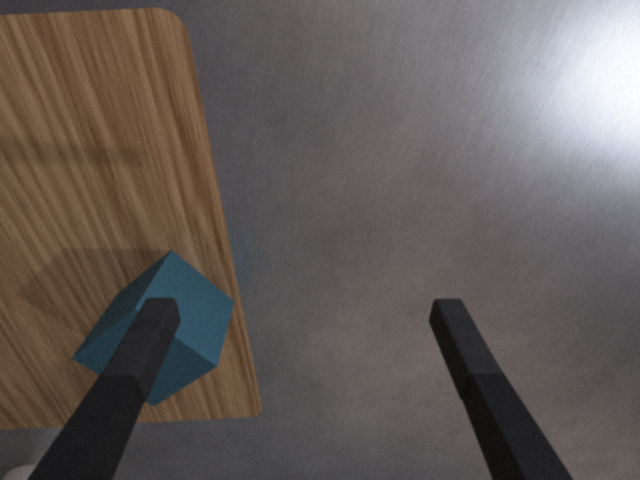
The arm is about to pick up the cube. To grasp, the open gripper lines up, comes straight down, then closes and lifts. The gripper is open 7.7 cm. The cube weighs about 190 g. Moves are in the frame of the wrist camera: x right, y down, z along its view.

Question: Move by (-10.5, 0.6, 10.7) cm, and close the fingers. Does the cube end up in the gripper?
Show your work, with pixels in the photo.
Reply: Open fingertips: (73, 285) and (203, 285)
Their height above the table: 3.3 cm
Way in: clear.
The fingers overlap it by 2.6 cm from their tips.
They meet a corner or a slope.
That's too steep for friction to hold.
Answer: No

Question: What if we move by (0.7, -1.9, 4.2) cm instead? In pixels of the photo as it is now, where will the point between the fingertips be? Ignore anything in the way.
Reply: (325, 245)

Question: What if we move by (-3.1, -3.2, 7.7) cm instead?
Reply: (251, 220)

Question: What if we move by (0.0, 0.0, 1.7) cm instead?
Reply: (308, 300)

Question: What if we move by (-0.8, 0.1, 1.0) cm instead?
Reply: (283, 306)
